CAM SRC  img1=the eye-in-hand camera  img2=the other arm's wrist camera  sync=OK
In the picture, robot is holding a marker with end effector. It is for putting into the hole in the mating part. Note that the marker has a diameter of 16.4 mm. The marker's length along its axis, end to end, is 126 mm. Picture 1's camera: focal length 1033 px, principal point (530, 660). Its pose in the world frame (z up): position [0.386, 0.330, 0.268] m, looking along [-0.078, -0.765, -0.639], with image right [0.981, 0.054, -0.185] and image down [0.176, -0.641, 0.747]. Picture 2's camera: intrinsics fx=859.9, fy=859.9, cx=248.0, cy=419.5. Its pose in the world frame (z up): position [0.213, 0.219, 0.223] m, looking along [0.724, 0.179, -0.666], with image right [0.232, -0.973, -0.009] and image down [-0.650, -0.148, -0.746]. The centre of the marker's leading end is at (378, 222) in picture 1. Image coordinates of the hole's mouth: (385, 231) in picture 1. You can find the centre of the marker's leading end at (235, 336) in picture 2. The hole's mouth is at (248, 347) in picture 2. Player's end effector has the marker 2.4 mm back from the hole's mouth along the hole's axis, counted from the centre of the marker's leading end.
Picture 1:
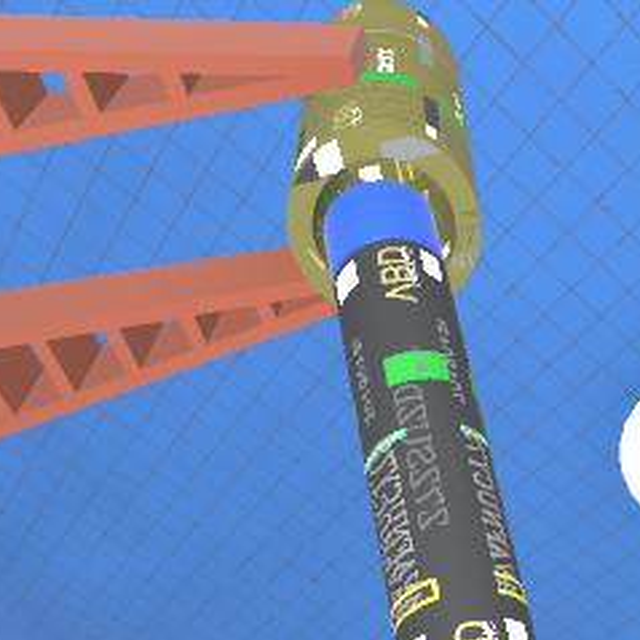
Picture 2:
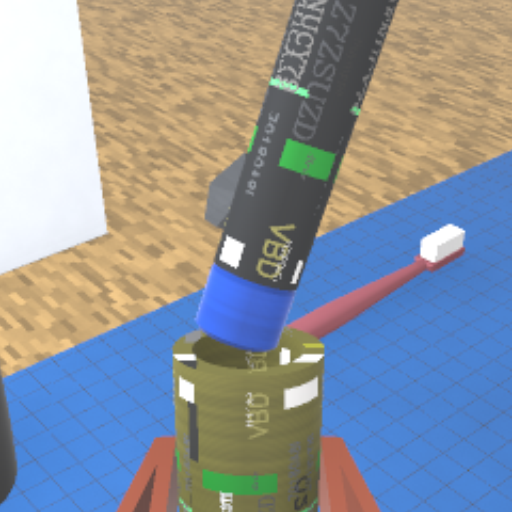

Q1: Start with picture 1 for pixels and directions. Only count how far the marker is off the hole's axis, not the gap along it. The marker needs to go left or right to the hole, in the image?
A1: Right
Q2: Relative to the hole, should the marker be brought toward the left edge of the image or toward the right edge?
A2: It should be brought toward the right edge.
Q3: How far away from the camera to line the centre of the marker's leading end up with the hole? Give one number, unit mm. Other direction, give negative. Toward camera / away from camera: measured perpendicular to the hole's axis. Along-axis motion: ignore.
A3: +2
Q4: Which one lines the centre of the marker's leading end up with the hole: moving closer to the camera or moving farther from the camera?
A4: Farther
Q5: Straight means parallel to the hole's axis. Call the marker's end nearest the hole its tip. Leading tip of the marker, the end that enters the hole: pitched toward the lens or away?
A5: Toward the lens
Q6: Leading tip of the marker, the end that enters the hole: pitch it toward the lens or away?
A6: Away
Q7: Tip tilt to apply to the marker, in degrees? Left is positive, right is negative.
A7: -9°
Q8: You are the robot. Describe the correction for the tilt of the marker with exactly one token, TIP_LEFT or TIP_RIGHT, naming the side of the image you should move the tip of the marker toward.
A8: TIP_RIGHT
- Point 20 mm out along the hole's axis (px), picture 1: (385, 296)
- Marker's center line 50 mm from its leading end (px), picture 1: (436, 499)
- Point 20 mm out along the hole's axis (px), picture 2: (248, 244)
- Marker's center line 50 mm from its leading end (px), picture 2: (324, 66)
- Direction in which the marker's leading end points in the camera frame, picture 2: [-0.31, 0.88, 0.35]
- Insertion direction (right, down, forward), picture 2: [0.00, 0.90, 0.43]
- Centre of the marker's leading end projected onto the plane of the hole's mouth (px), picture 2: (235, 348)
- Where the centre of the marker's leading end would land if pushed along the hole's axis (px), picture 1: (378, 215)
